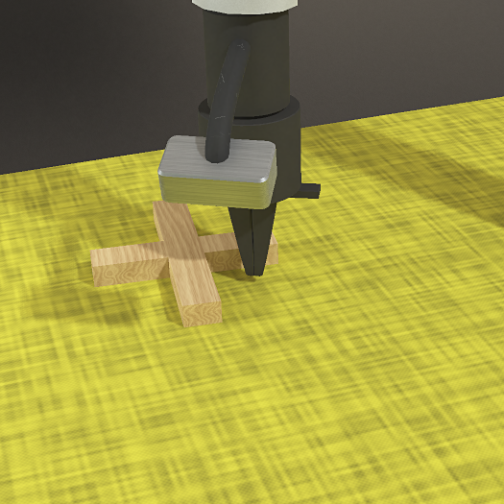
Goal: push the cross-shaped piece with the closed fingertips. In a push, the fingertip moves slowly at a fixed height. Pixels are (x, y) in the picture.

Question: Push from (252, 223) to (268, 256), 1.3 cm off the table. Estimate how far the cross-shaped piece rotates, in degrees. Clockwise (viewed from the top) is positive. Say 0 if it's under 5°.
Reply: 24
